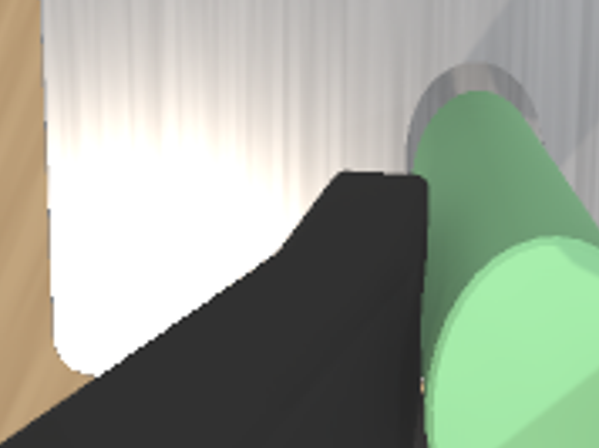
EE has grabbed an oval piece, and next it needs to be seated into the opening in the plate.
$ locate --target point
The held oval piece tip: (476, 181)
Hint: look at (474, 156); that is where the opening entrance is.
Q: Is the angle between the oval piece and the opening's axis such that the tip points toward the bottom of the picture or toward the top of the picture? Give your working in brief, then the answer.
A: Tip at (476, 181)
50 mm back along its center line: (504, 271)
If it were straight, that would be at (486, 287)
The difference has a component of 16.5 px toward the top of the picture
At about 9.54 px/mm, that's 16.5 / 9.54 = 1.7 mm
Its back end leans asin(1.7 / 50) = 2° that way, so its tip points toward the bottom of the picture
Answer: Down

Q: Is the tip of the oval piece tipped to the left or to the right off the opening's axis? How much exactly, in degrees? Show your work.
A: Tip at (476, 181)
50 mm back along its center line: (504, 271)
If it were straight, that would be at (486, 287)
The difference has a component of 17.6 px to the right
At about 9.91 px/mm, that's 17.6 / 9.91 = 1.8 mm
Its back end leans asin(1.8 / 50) = 2° that way, so its tip points to the left
Answer: 2° left

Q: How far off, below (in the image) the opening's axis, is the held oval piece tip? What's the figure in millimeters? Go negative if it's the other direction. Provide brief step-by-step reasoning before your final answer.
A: Tip at (476, 181), opening at (474, 156)
Gap along the axis ≈ 12.2 mm
Pushed straight in, it lands at (474, 163)
Its miss has a component of 7.1 px toward the bottom of the picture
Scale that way ≈ 6.75 px/mm
Offset = 7.1 / 6.75 = 1.1 mm
Answer: 1.1

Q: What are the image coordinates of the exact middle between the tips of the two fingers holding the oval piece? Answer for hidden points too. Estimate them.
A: (524, 297)

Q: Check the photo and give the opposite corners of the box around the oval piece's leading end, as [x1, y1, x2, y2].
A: [415, 94, 536, 266]

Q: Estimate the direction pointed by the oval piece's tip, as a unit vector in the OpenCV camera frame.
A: [-0.07, -0.18, 0.98]

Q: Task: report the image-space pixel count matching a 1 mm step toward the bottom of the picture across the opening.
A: 6.8

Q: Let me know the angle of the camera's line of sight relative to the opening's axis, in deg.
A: 11

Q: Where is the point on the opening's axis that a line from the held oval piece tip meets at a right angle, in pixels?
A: (476, 173)
